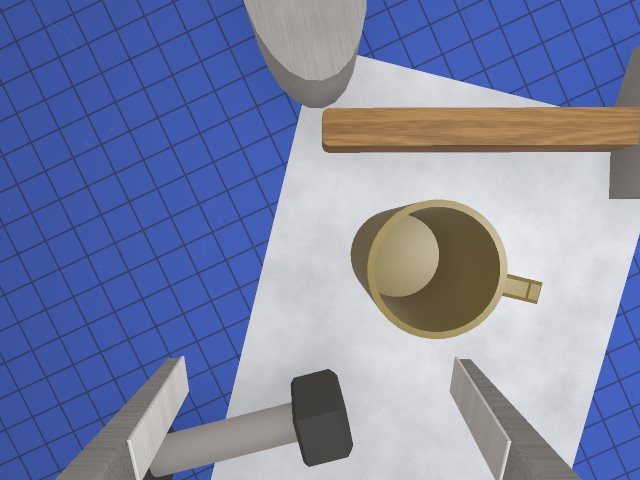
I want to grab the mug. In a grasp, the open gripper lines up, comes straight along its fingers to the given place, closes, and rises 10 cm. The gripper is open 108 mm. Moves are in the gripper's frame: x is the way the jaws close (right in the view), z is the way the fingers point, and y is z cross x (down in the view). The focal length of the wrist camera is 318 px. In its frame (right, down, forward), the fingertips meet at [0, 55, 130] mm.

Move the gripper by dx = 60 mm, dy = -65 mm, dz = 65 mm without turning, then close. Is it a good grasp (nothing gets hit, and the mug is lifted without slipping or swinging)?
No.

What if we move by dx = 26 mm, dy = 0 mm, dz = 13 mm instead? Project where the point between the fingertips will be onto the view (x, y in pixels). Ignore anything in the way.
[378, 353]

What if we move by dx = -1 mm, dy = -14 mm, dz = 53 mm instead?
[317, 285]
